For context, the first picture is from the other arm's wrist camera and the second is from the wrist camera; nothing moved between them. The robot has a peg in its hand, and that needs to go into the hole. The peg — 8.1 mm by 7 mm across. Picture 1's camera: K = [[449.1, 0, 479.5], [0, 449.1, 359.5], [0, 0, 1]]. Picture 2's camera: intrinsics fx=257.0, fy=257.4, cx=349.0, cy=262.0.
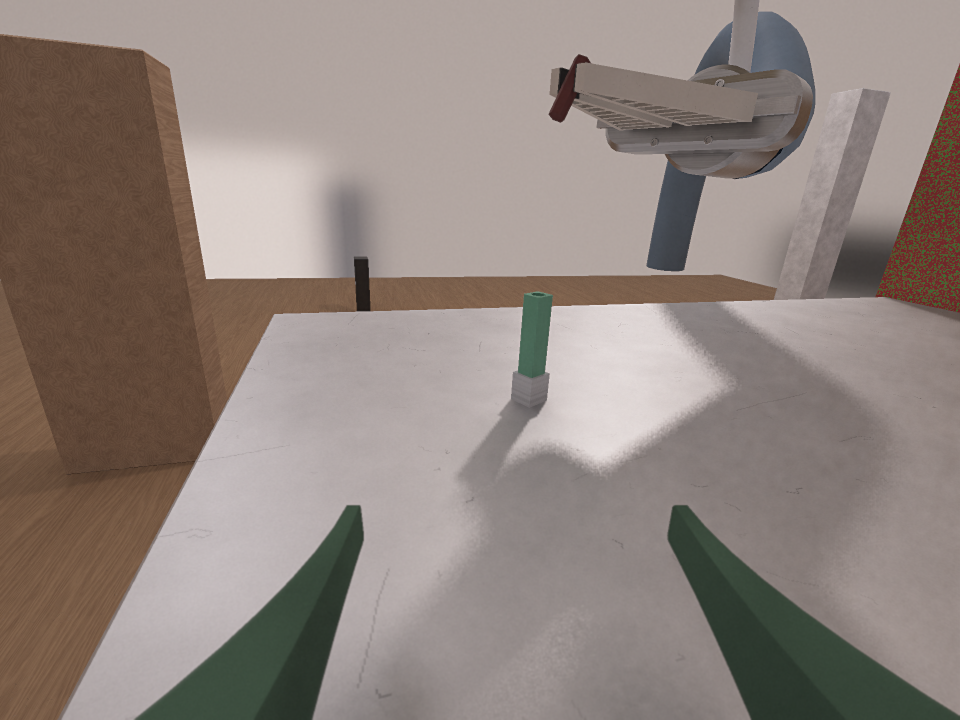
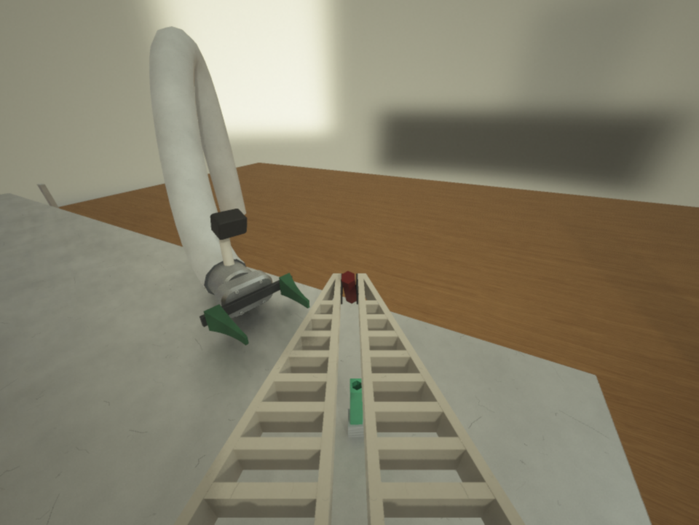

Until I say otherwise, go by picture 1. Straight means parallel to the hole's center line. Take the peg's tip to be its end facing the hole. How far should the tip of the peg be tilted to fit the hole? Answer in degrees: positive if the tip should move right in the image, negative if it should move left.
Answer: +21°

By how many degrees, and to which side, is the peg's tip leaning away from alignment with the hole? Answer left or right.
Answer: 21 degrees, left

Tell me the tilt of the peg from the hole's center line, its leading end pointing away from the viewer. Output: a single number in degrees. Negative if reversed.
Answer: -19

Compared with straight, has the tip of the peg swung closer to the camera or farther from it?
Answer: closer

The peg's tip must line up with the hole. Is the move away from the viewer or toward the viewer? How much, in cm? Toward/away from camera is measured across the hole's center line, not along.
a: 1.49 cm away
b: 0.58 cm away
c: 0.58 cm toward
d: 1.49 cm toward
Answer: b

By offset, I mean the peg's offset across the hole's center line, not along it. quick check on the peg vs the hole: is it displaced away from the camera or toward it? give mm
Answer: toward the camera, 5.8 mm
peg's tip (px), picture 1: (556, 117)
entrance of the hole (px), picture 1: (538, 294)
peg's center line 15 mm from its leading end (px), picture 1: (571, 85)
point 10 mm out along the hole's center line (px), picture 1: (540, 275)
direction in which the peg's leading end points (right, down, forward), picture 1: [-0.43, 0.90, 0.08]
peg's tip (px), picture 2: (351, 297)
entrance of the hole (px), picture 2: (356, 385)
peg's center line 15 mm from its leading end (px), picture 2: (349, 287)
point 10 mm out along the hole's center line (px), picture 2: (357, 377)
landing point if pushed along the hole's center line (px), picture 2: (351, 380)
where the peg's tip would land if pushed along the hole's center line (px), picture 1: (539, 296)
